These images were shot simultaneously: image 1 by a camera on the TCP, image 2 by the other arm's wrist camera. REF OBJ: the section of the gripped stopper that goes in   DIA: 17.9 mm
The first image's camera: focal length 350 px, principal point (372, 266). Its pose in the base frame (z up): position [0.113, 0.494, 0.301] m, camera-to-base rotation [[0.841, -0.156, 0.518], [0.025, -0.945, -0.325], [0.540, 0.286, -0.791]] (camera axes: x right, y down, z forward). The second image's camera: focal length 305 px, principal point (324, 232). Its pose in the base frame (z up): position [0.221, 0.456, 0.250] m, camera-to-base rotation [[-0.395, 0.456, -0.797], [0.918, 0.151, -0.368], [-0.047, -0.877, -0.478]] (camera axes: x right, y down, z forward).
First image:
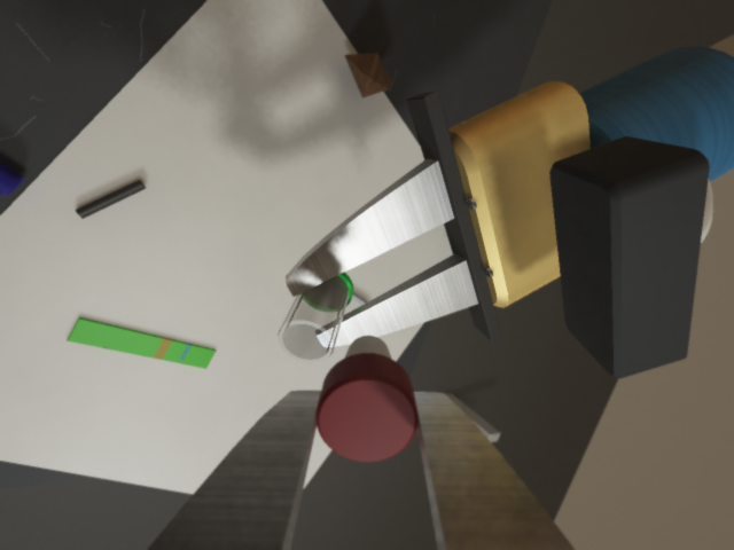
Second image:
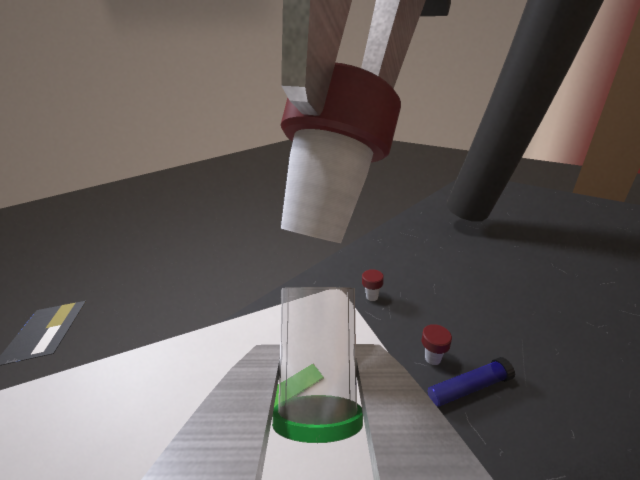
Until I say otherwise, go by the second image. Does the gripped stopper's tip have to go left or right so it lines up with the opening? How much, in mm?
Right, 2 mm

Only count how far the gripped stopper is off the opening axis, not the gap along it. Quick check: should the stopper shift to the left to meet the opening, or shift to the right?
It should shift to the right.

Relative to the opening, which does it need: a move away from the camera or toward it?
away

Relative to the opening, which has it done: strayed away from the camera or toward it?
toward

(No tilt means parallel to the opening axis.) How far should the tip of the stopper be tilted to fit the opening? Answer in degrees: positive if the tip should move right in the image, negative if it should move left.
+14°

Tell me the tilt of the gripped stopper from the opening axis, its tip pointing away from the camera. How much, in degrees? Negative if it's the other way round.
13

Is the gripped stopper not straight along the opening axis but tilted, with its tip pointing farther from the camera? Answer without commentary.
Yes
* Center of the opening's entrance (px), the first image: (305, 342)
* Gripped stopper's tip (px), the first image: (368, 354)
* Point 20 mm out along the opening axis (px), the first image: (289, 385)
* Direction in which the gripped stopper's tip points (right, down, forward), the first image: [0.00, -0.25, 0.97]
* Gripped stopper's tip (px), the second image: (311, 235)
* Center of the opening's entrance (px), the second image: (318, 288)
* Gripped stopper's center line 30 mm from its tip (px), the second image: (343, 106)
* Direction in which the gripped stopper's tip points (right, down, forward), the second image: [-0.24, 0.97, 0.00]
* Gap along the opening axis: 11 mm
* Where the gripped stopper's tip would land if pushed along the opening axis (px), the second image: (310, 284)
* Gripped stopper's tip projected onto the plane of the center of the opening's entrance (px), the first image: (372, 332)

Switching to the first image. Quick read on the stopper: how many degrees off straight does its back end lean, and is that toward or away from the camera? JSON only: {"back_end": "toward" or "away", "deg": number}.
{"back_end": "toward", "deg": 18}

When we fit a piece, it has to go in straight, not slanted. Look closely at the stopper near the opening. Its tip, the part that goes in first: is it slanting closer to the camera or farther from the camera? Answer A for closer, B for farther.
B

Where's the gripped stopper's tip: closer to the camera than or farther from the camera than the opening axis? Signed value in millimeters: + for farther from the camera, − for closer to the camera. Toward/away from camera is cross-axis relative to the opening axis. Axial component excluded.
-14

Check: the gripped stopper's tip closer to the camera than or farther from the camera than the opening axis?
Closer
